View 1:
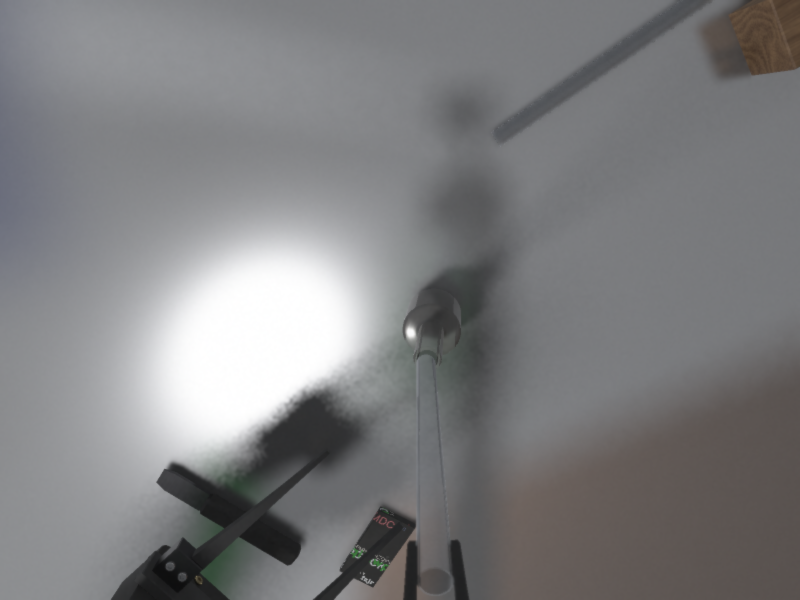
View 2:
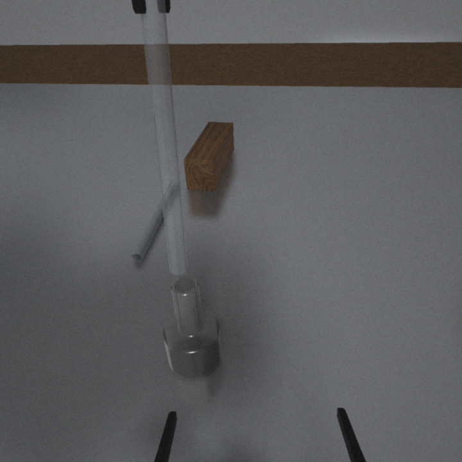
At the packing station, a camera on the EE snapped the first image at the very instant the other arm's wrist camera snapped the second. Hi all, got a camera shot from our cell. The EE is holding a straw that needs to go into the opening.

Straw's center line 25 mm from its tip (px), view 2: [174, 225]
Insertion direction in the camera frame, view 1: [0.12, -0.34, 0.93]
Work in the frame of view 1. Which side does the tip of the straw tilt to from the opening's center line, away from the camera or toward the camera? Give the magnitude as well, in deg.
3° away
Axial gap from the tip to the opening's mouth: 9.0 mm
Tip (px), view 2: [178, 269]
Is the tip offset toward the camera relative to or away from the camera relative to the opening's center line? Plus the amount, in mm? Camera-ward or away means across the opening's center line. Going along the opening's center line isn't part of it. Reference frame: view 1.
2.6 mm toward
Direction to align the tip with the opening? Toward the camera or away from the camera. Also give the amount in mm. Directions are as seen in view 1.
2.6 mm away
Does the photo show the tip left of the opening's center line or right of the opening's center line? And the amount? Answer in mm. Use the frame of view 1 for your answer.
0.5 mm left
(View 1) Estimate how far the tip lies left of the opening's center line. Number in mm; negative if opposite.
0.5
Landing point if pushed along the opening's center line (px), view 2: [180, 282]
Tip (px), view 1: [425, 363]
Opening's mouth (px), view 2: [184, 285]
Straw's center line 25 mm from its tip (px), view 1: [426, 389]
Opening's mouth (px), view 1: [427, 359]
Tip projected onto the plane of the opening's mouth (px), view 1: [427, 354]
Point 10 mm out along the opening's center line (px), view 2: [182, 270]
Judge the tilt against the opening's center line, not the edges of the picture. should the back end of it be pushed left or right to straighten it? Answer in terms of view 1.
left
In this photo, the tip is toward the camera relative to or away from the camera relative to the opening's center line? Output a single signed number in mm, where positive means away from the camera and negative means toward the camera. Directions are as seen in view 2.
2.1
